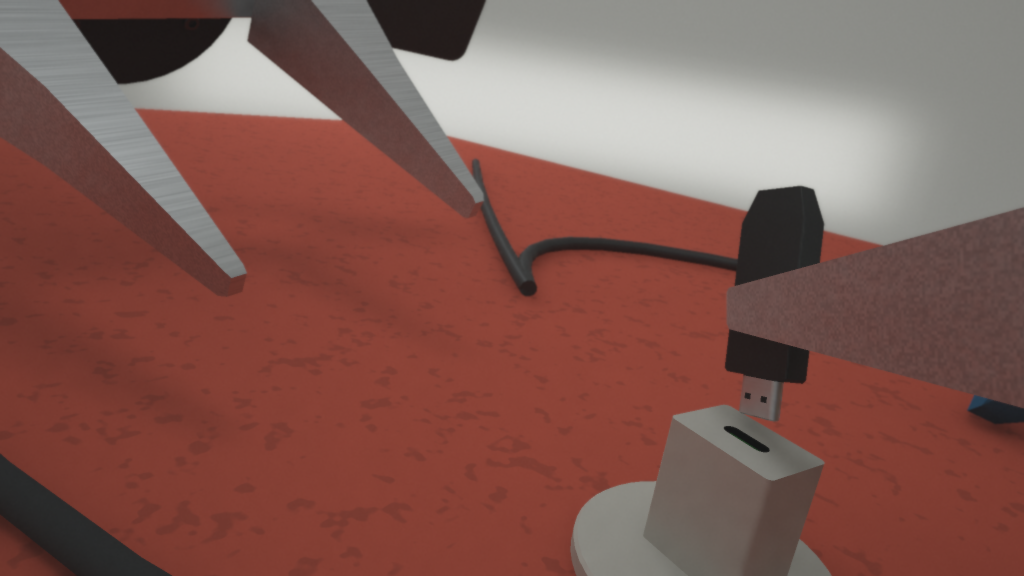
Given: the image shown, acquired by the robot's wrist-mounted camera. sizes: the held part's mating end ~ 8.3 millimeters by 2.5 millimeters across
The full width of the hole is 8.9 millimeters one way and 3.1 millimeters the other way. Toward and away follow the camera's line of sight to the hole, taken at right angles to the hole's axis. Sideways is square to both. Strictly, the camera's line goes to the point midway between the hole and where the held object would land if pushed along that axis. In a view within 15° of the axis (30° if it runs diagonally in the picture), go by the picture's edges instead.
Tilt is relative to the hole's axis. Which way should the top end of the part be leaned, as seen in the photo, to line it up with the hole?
Right

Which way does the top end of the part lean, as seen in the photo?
Left

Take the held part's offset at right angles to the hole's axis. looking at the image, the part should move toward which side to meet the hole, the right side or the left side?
the left side

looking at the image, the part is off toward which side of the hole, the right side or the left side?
the right side

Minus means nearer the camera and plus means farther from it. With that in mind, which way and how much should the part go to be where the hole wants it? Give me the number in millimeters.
-5.4 mm

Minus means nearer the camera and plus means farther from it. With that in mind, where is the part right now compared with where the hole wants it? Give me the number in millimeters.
+5.4 mm

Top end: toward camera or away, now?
away
